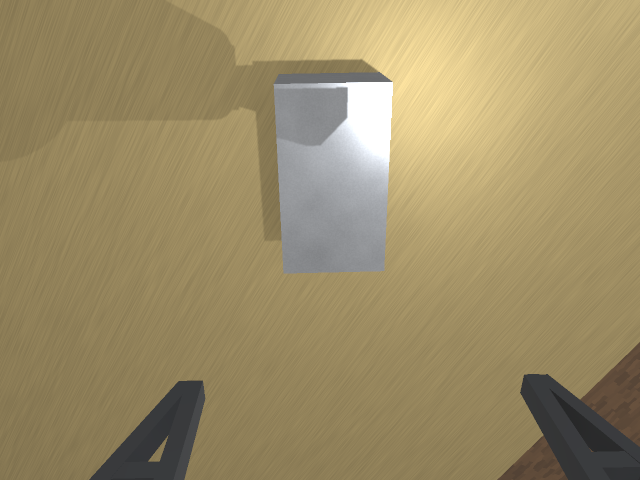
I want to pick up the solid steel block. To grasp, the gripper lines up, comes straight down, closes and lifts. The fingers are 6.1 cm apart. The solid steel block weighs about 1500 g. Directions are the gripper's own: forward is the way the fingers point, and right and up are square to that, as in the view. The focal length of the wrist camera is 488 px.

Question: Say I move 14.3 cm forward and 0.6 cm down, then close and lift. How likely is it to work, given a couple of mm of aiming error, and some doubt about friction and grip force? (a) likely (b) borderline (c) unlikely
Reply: b

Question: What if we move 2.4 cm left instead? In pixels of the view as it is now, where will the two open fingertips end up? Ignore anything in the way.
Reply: (78, 392) and (400, 385)

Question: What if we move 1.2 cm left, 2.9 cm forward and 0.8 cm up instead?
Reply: (174, 279) and (431, 275)

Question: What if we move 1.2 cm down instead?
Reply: (210, 437) and (511, 431)

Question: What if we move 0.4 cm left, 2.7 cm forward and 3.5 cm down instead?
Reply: (220, 422) and (446, 417)

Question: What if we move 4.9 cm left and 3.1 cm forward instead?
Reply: (26, 306) and (275, 302)

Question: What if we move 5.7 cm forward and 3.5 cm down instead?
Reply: (248, 353) and (434, 350)
